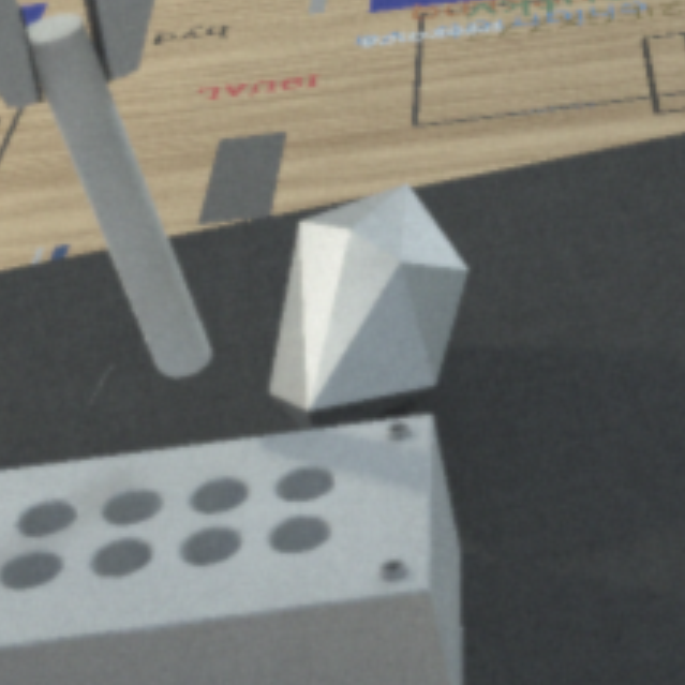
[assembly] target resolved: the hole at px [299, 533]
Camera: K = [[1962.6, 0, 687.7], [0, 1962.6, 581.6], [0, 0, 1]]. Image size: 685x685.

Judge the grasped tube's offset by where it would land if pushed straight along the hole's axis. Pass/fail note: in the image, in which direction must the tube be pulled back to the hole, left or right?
Right
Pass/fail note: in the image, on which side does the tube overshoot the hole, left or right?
Left
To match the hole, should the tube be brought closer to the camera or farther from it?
Closer
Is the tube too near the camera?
No
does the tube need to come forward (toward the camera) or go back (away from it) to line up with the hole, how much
forward, 41.7 mm
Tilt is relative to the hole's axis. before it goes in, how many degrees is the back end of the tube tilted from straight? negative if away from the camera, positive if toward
+2.3°
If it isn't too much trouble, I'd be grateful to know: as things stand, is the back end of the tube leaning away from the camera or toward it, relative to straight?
Toward
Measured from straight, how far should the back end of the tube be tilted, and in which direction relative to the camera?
2.3°, away from the camera
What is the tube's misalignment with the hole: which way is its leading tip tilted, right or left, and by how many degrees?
Right, 4.9 degrees
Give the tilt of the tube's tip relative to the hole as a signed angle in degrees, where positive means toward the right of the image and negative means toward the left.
+4.9°
